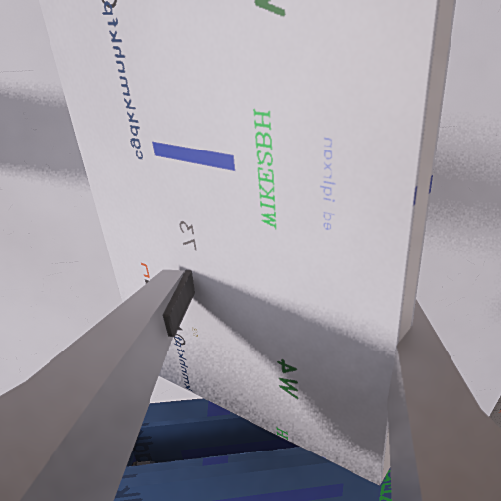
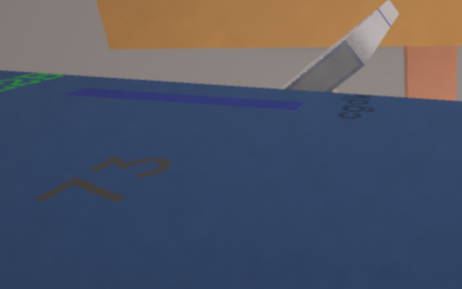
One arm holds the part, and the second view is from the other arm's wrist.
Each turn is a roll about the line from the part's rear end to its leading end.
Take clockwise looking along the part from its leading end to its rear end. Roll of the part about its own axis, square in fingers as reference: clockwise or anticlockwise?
anticlockwise
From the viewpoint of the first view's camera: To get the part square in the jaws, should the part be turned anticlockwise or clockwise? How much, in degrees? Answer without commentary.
28° anticlockwise
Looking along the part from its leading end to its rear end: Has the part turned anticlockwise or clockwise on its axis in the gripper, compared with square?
anticlockwise
